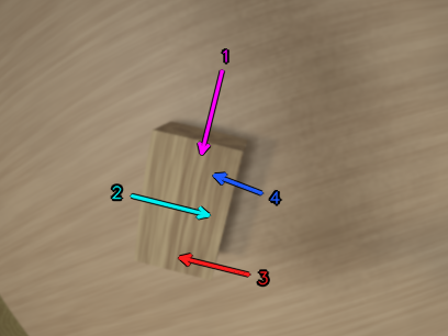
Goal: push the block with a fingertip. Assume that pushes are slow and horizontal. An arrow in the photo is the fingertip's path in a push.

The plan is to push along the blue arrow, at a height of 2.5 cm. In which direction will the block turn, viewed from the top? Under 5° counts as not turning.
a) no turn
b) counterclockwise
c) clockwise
b
